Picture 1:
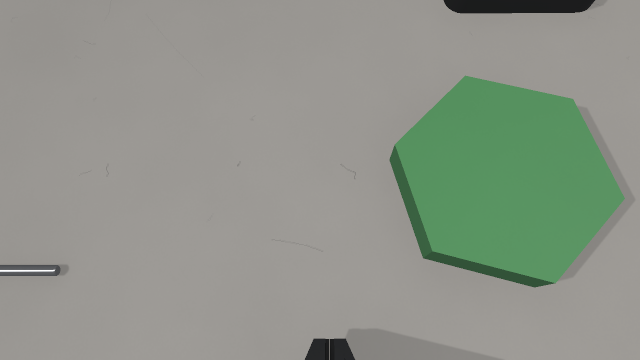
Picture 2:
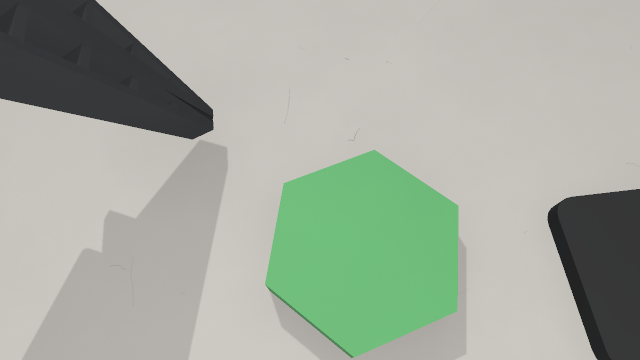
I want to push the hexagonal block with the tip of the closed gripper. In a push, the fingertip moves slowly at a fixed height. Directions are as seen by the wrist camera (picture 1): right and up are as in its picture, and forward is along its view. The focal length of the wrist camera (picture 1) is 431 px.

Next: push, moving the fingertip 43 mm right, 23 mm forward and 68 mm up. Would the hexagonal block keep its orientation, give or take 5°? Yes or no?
No

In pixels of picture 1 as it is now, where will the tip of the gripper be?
(443, 149)

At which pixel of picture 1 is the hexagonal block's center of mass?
(498, 177)
